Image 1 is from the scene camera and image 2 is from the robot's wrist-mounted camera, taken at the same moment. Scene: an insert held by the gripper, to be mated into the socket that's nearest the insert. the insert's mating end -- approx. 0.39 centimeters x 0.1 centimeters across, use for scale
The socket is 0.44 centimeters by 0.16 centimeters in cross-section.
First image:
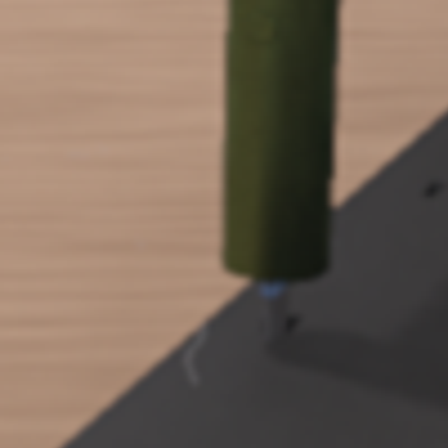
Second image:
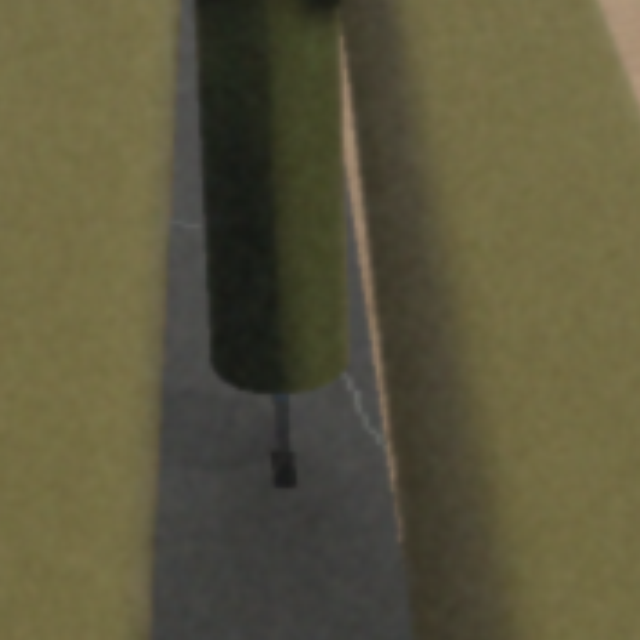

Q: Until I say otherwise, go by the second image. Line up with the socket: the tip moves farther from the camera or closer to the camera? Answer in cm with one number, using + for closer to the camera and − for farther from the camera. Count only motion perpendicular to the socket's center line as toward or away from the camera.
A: +0.32
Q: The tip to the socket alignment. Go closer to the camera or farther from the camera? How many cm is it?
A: 0.32 cm closer
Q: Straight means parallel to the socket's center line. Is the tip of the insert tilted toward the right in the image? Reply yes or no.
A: yes
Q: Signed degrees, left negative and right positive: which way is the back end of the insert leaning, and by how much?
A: -2°
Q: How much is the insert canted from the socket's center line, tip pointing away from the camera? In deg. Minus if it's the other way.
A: 0
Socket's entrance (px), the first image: (287, 324)
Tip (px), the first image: (273, 334)
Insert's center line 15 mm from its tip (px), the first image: (278, 165)
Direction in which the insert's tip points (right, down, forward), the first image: [-0.06, 0.85, 0.53]
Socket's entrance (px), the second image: (283, 468)
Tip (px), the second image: (282, 439)
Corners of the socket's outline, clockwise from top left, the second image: (270, 450), (294, 450), (297, 487), (273, 487)
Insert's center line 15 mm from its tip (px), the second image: (275, 241)
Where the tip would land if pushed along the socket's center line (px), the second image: (282, 441)
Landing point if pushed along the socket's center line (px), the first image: (273, 336)
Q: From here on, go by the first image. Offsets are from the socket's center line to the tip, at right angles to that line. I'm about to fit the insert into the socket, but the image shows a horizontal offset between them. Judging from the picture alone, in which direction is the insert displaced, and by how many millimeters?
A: Left, 1.2 mm.
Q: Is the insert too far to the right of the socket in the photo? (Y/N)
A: N
